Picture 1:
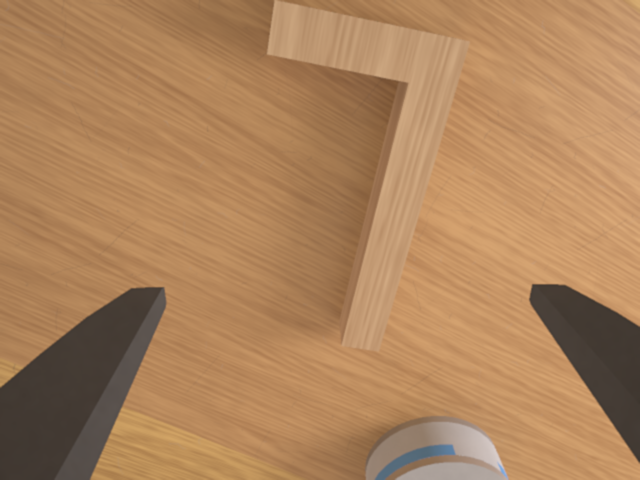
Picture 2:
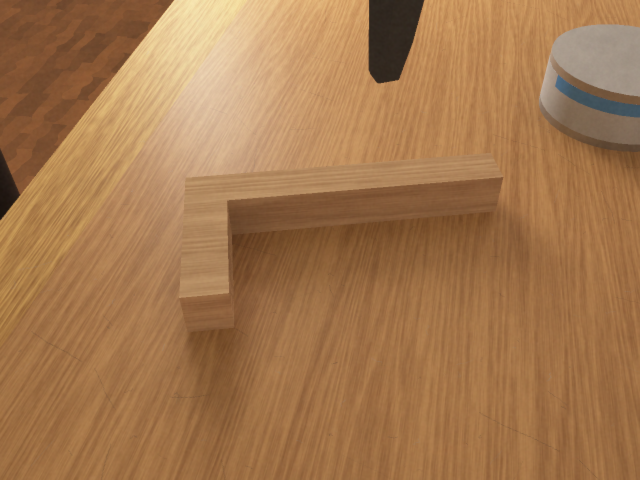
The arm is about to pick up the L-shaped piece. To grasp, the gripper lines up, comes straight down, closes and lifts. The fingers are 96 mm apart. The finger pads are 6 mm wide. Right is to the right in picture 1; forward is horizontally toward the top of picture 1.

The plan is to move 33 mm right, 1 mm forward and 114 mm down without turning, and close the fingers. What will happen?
It's held firmly, and lifts cleanly.

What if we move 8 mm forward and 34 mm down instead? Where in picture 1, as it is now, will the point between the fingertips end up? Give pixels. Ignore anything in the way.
(342, 215)

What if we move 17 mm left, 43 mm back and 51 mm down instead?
(294, 322)

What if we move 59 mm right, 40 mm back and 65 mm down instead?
(477, 294)

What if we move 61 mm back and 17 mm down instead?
(341, 422)
